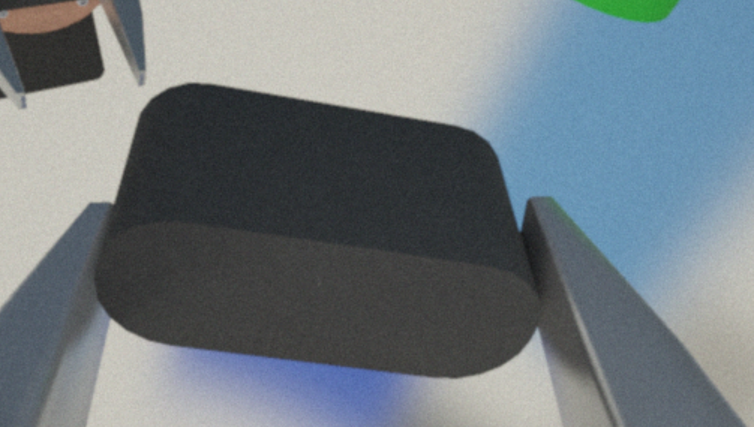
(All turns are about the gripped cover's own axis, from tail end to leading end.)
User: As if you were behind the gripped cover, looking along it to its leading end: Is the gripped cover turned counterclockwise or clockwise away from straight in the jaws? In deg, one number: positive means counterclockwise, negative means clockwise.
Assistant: -12.1

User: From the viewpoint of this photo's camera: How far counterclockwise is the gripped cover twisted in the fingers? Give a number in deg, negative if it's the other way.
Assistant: -12.1

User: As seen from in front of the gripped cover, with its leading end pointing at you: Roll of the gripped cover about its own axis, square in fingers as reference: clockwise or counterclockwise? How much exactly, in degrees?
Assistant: 12.1 deg counterclockwise

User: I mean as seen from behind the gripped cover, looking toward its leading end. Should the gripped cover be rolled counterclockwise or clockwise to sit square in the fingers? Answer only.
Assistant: counterclockwise
